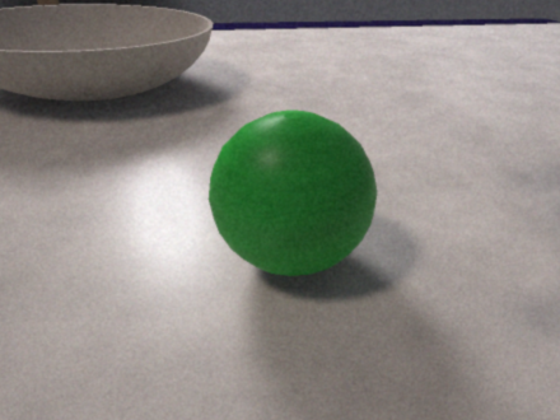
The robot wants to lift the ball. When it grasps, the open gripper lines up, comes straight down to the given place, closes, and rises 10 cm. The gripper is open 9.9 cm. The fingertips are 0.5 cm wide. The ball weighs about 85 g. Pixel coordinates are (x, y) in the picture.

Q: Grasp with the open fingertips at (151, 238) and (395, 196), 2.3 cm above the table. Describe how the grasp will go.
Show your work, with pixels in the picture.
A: Way in: clear.
The fingers overlap it by 4.2 cm from their tips.
Width at the pads: 6.4 cm
Once gripped, the pads press on it head-on.
Weight: about 85 g
Center of mass: (295, 193), 0.1 cm horizontally from the middle of where it's gripped
The pads can hold that.
Answer: It's held firmly, and lifts cleanly.
